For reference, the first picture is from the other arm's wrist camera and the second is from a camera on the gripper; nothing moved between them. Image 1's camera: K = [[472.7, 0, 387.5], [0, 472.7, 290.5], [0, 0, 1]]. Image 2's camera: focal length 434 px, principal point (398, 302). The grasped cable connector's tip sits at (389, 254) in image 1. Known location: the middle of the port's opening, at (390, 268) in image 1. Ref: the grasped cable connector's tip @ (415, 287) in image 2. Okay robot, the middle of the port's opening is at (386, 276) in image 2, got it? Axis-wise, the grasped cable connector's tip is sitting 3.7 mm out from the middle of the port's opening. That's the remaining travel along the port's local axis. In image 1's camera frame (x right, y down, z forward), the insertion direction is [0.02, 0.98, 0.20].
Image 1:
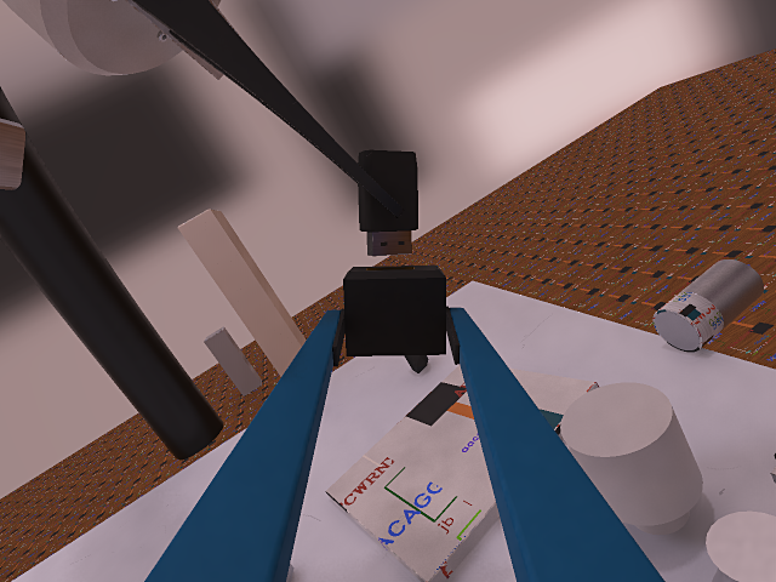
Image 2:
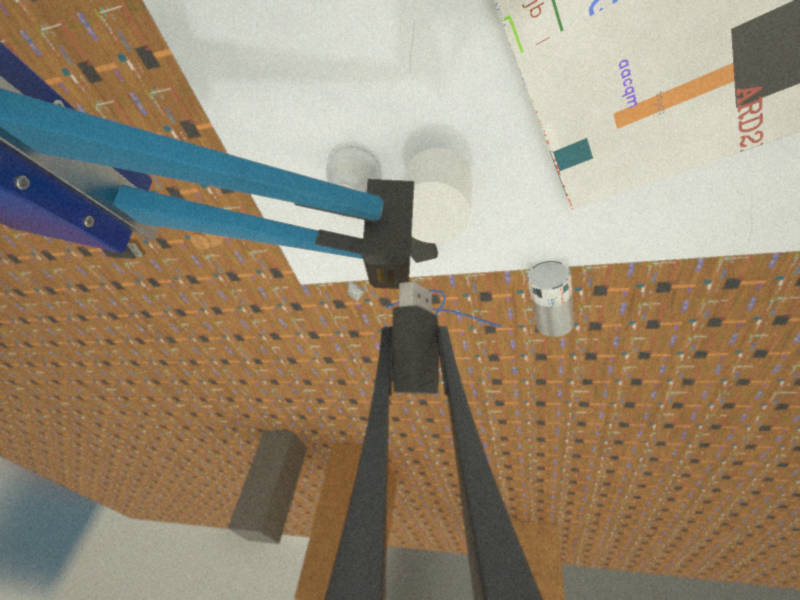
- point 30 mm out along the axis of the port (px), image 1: (388, 185)
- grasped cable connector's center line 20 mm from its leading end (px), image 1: (388, 202)
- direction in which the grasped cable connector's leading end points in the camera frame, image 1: [0.03, 0.99, 0.14]
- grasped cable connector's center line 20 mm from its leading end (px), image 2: (416, 340)
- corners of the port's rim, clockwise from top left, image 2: (376, 269), (394, 270), (394, 283), (379, 282)
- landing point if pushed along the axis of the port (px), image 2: (416, 278)
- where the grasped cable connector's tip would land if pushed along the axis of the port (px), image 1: (390, 264)
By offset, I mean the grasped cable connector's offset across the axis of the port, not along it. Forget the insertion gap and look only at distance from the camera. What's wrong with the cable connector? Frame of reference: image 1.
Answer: Too far from the camera.
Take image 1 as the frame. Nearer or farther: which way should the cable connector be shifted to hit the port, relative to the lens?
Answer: Nearer
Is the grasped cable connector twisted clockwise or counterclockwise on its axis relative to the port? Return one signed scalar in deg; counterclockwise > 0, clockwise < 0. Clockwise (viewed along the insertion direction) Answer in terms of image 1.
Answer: +26
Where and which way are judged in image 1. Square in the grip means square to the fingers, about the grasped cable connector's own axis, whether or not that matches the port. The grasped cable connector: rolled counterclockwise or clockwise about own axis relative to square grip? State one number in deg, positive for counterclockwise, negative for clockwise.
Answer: +26
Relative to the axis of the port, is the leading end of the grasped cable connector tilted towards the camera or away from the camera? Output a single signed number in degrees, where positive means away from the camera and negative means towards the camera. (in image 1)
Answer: -3
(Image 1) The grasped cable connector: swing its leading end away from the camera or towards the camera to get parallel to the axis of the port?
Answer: away
